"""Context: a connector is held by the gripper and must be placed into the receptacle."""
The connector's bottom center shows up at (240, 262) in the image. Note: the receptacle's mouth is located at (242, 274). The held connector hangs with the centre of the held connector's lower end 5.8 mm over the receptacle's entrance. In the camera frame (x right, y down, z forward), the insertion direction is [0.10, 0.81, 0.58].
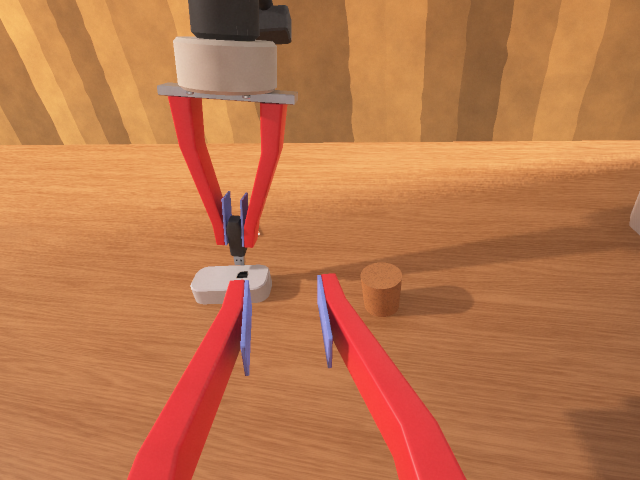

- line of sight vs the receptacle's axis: 53 degrees
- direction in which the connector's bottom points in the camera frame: [-0.03, 0.74, 0.67]
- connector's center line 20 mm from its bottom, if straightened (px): (235, 242)
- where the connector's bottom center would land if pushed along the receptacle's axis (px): (242, 267)
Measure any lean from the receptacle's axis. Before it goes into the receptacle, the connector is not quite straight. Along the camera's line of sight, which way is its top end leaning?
Toward the camera
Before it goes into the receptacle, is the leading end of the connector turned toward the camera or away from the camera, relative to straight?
away
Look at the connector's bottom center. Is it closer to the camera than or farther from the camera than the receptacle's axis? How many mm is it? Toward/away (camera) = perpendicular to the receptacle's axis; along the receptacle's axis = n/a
9 mm farther
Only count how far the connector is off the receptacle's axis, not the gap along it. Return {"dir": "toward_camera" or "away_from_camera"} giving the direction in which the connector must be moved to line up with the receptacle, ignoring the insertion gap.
{"dir": "toward_camera"}
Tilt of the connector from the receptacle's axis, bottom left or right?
left
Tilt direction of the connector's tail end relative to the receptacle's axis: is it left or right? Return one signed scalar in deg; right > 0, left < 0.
+5
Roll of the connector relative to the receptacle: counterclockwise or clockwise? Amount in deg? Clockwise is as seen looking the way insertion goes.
Unclear from this view: probably between 21 degrees clockwise and 18 degrees counterclockwise. A closer look or another angle would help.
